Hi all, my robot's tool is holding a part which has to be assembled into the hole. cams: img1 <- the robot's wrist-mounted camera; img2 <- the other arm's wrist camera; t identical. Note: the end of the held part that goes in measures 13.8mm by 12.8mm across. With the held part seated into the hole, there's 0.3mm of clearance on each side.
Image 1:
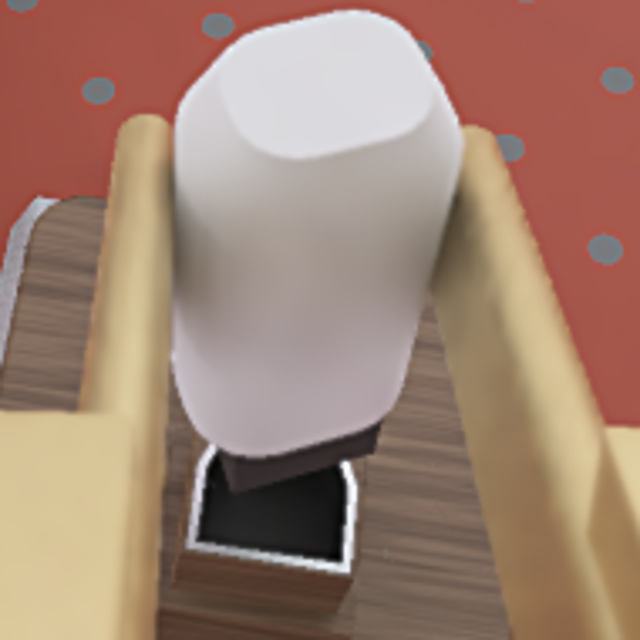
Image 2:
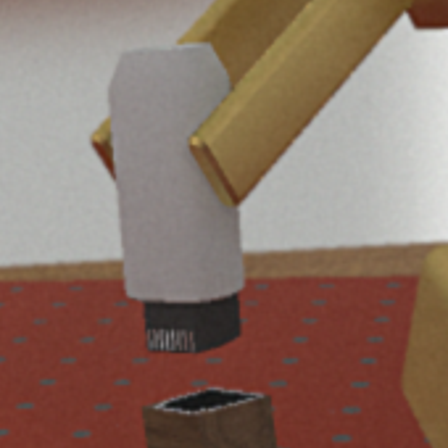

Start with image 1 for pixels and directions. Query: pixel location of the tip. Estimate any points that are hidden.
[281, 415]
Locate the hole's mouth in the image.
[276, 490]
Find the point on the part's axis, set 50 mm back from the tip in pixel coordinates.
[325, 90]
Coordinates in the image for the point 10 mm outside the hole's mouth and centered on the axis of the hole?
[292, 448]
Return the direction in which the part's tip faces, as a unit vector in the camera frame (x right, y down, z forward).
[-0.06, 0.50, 0.86]
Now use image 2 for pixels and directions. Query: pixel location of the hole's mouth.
[205, 401]
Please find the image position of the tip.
[189, 343]
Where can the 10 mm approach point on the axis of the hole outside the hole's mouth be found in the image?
[197, 346]
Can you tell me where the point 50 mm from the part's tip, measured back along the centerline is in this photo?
[165, 53]
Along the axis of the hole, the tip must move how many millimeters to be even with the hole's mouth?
11.1 mm
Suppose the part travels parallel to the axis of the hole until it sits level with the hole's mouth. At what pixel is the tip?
[197, 405]
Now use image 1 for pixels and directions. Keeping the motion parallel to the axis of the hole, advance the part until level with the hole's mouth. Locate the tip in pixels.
[265, 463]
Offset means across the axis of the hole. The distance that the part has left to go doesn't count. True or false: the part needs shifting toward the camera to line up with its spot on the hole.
True
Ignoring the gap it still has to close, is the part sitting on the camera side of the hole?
No
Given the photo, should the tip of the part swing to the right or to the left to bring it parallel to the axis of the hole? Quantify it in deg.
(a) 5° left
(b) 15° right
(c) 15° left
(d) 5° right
a
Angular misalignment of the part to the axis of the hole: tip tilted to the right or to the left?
right
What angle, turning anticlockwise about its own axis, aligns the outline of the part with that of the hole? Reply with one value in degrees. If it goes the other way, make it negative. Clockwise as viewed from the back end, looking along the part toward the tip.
-25
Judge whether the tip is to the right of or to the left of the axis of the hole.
left
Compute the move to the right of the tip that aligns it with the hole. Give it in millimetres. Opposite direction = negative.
2.0
